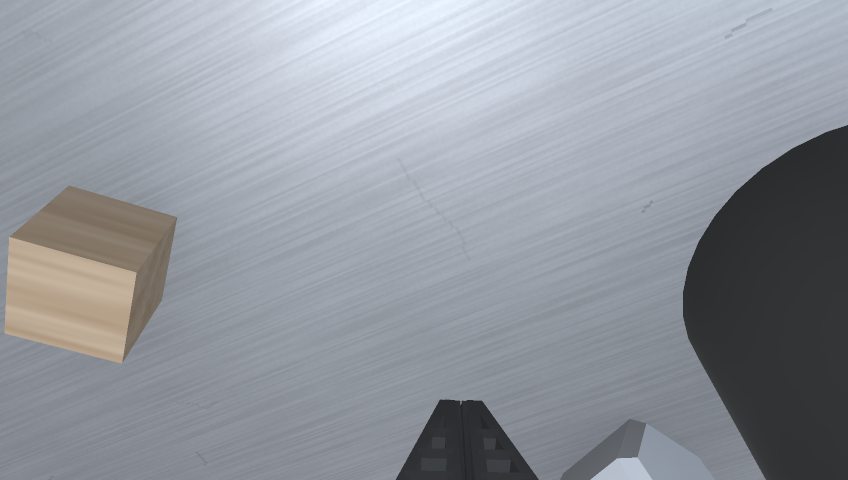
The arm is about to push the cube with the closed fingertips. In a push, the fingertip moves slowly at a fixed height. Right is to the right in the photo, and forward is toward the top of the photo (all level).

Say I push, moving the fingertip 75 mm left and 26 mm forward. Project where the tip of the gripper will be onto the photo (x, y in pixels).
(114, 317)

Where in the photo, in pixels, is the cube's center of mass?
(94, 272)

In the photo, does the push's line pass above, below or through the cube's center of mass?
Below it

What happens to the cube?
It slides, and turns clockwise by about 35° (seen from above).
